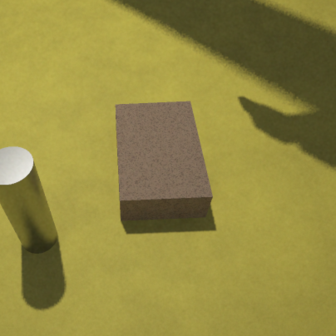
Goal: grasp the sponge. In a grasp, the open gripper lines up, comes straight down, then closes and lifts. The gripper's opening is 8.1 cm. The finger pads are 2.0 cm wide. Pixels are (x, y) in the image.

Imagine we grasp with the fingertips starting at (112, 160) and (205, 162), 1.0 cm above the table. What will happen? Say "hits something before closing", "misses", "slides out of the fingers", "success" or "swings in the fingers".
success
